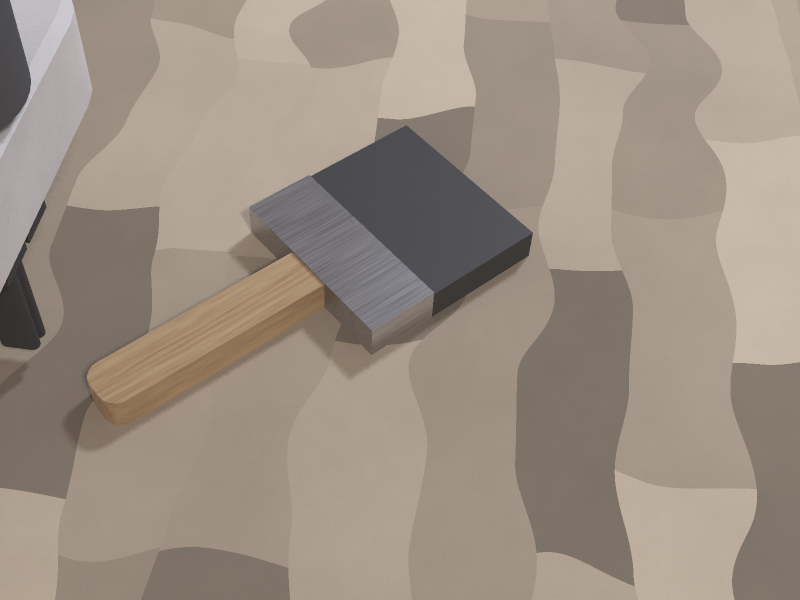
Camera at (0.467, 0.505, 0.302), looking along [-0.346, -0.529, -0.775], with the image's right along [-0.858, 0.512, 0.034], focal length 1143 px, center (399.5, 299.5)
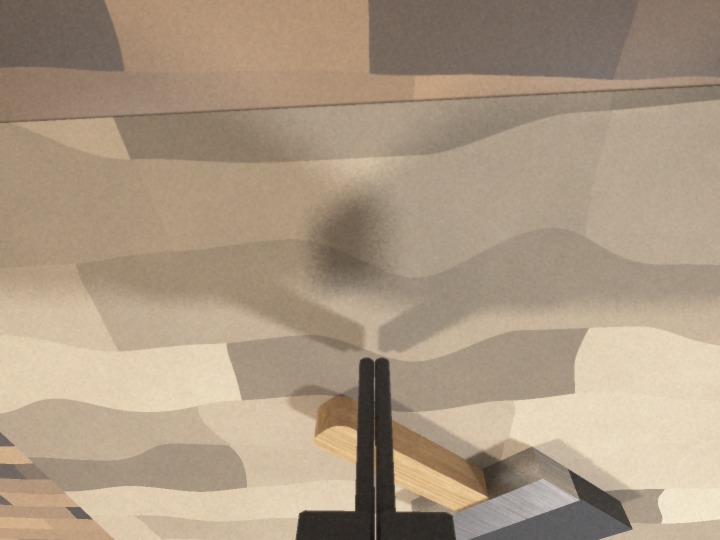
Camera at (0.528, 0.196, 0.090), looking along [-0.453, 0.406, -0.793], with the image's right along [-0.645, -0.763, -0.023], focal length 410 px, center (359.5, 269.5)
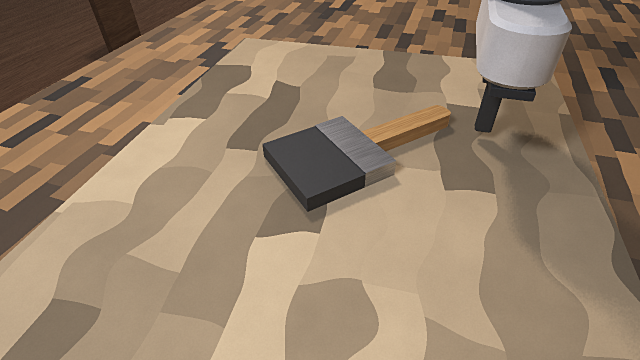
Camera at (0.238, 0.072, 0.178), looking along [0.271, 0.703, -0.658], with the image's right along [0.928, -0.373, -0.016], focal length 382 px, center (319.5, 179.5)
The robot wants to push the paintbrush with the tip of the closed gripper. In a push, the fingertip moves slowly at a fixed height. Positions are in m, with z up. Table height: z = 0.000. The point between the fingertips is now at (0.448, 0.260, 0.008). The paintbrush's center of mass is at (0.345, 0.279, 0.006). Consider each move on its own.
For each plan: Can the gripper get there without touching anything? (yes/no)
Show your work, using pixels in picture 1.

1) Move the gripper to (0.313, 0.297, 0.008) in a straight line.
Path of the gripper's tip: (24, 339) to (447, 260)
Height above the table: 0.008 m to 0.008 m
After 0.045 m, a finger hits the paintbrush at (179, 315).
Answer: no

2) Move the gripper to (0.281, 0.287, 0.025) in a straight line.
Path of the gripper's tip: (24, 339) to (512, 174)
Height above the table: 0.008 m to 0.025 m
Nothing is in the way.
Answer: yes

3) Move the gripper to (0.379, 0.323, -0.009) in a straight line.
Path of the gripper's tip: (24, 339) to (311, 421)
Height above the table: 0.008 m to -0.009 m
After 0.025 m, a finger hits the paintbrush at (110, 355).
Answer: no

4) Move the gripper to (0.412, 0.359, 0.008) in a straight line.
Path of the gripper's tip: (24, 339) to (268, 531)
Height above the table: 0.008 m to 0.008 m
After 0.024 m, a finger hits the paintbrush at (91, 368).
Answer: no
